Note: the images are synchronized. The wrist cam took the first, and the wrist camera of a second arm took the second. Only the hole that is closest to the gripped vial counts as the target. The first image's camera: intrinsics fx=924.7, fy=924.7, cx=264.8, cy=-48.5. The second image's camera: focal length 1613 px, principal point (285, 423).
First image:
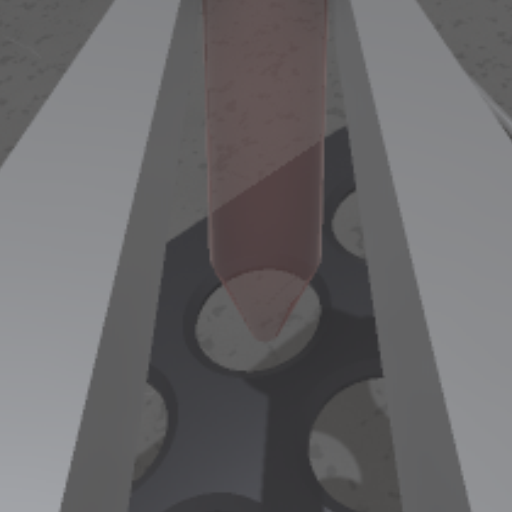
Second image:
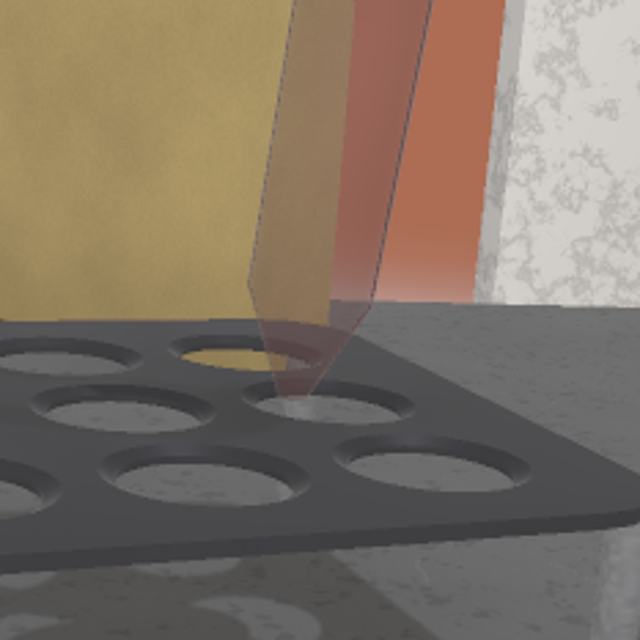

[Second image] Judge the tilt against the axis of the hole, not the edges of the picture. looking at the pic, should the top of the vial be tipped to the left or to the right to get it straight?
left

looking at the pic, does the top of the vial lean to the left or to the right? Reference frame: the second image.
right

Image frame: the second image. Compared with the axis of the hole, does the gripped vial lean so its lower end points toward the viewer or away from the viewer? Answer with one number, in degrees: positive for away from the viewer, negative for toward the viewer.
12

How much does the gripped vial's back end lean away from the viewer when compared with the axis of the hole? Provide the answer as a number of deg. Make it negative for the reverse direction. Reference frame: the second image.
-12

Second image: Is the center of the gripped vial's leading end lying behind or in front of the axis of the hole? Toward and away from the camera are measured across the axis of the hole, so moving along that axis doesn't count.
In front

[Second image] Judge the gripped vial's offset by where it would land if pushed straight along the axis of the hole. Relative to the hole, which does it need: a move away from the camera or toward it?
away
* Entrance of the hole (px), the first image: (256, 311)
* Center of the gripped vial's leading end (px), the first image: (265, 332)
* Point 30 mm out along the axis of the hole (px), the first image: (215, 158)
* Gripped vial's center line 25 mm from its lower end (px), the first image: (265, 186)
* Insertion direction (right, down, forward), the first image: [0.18, 0.87, 0.46]
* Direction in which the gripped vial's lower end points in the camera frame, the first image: [0.00, 0.93, 0.36]
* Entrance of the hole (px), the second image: (328, 400)
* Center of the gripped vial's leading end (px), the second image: (292, 393)
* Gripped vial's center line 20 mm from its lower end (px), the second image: (318, 247)
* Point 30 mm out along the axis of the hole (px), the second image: (348, 164)
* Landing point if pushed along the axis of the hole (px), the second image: (291, 398)
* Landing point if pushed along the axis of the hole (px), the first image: (266, 334)

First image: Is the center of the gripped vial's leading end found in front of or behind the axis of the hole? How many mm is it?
5 mm in front

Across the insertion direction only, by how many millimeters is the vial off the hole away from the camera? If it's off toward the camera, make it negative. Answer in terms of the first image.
-5 mm

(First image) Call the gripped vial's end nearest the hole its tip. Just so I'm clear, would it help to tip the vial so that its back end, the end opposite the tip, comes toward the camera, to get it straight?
Yes
